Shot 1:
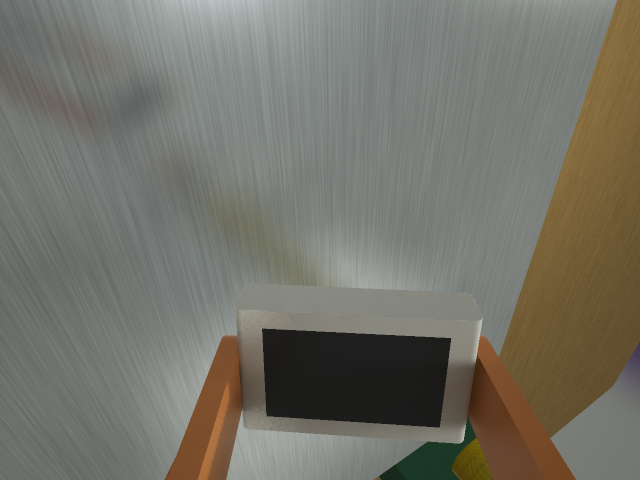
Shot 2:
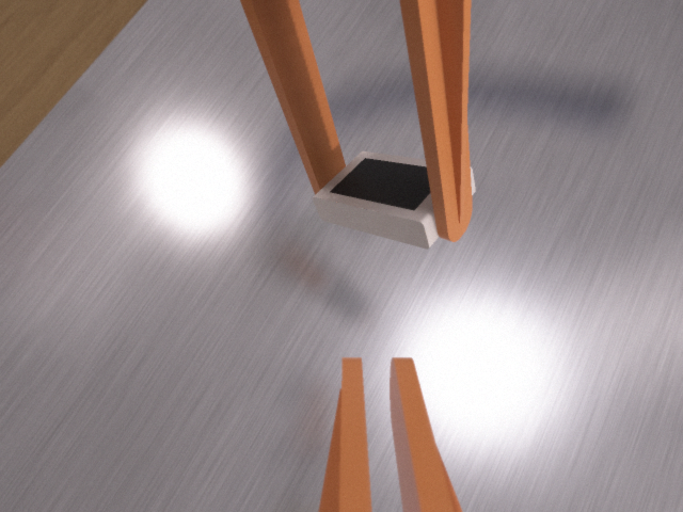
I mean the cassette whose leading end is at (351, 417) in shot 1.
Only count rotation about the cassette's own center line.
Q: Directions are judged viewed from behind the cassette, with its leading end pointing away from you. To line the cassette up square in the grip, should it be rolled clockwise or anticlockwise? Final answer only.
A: Anticlockwise
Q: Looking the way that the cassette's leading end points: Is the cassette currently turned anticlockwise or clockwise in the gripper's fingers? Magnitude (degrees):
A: Clockwise, 5 degrees
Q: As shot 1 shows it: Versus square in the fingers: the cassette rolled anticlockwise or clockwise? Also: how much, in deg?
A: Clockwise, 5 degrees
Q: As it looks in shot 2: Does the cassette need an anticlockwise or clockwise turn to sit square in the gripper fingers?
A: Clockwise
